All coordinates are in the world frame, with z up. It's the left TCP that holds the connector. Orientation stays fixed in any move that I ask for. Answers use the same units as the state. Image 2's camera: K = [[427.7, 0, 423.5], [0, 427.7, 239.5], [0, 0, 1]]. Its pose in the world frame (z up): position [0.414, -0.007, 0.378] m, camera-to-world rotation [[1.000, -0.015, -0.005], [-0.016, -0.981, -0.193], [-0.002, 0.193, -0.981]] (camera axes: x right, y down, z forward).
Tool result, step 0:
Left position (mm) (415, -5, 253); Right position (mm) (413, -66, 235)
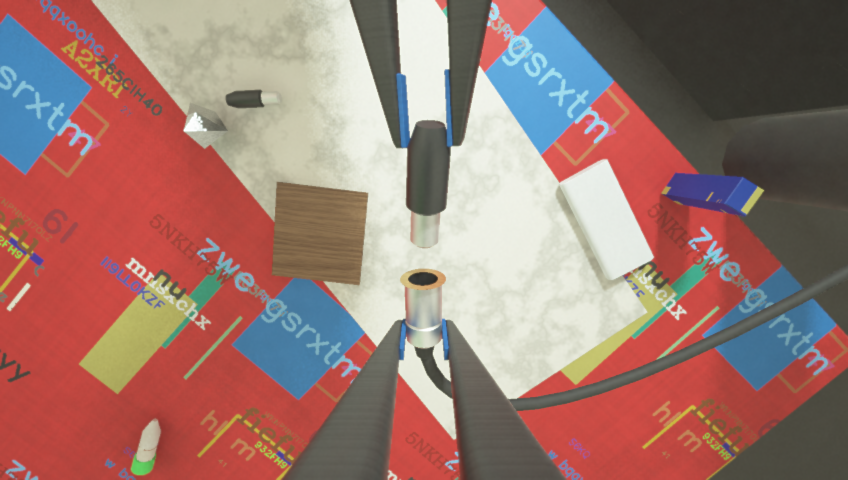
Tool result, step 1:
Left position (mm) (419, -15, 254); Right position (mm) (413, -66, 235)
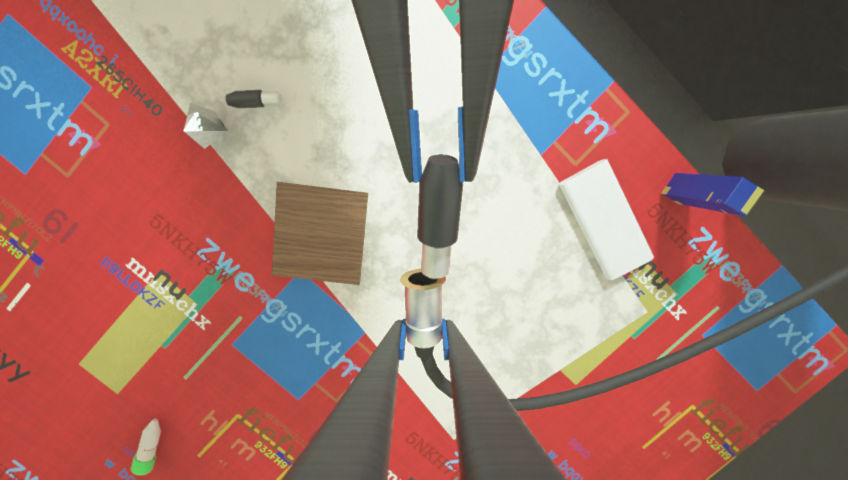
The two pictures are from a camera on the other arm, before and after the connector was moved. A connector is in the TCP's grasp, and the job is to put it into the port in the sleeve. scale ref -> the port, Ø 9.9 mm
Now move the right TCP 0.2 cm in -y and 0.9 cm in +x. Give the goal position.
(422, -68, 235)
